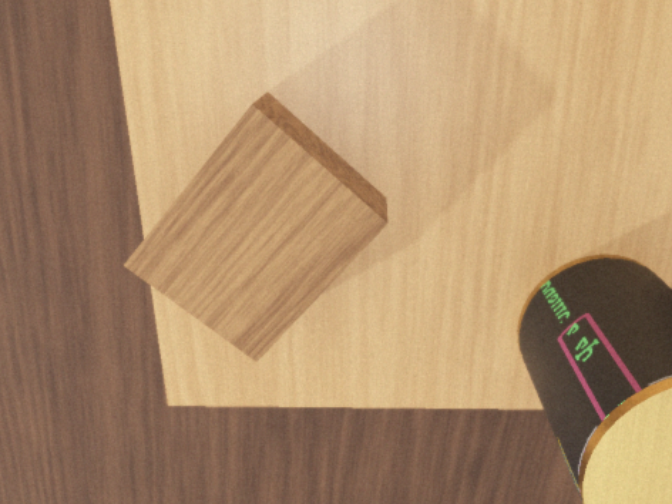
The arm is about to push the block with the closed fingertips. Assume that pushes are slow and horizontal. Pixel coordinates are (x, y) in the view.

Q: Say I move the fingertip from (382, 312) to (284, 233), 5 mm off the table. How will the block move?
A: It slides along with almost no turn.
